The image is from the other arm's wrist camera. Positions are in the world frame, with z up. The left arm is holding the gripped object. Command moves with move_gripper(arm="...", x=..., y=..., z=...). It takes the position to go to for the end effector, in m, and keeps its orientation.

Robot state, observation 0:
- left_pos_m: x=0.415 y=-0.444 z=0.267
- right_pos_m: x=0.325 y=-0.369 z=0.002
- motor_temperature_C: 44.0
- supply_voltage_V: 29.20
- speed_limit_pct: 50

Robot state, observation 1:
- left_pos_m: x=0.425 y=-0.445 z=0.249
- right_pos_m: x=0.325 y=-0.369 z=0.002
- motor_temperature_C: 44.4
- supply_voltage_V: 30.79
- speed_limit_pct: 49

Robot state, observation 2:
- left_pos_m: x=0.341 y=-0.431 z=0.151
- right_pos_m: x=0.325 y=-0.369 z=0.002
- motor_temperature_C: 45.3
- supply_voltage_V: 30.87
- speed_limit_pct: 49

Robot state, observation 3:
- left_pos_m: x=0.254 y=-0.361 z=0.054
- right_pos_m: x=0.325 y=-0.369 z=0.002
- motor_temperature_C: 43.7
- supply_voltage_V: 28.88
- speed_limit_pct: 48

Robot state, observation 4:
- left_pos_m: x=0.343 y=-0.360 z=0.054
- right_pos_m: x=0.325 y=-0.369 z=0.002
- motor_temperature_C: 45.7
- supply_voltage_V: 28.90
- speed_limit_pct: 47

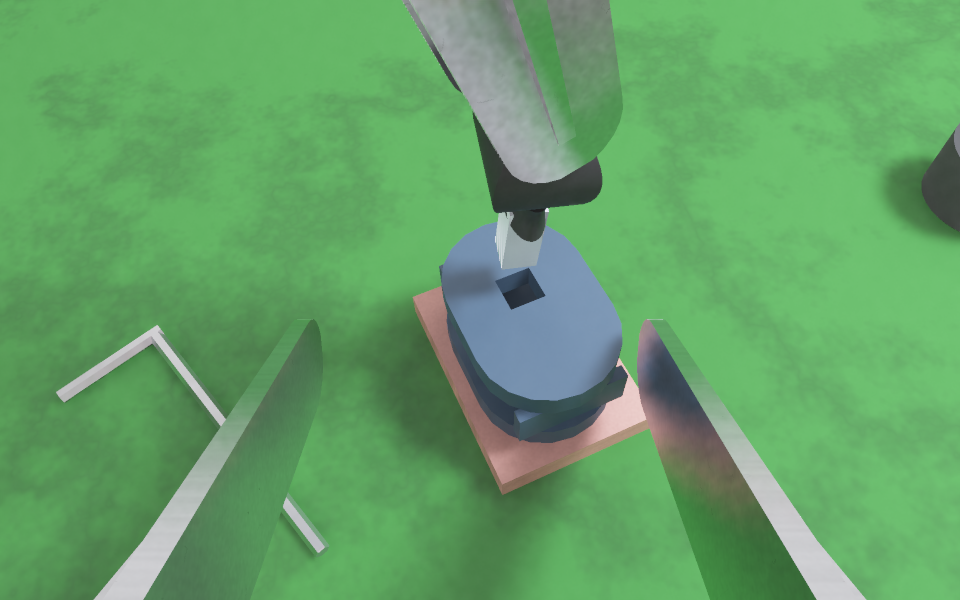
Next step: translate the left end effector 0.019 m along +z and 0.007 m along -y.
move_gripper(arm="left", x=0.343, y=-0.367, z=0.073)
